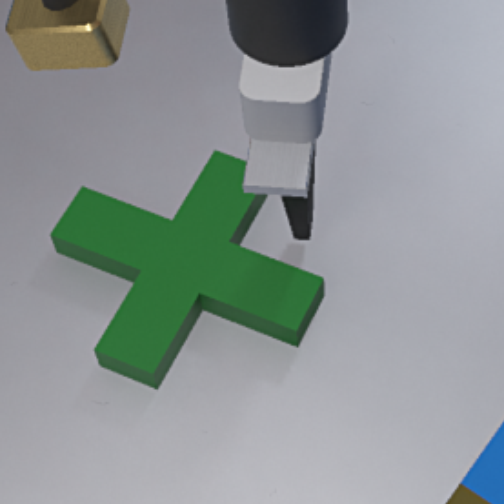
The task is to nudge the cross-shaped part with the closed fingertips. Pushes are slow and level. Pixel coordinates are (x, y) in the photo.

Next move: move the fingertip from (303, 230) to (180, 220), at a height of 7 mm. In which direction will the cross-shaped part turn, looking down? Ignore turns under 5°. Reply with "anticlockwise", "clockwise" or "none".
anticlockwise
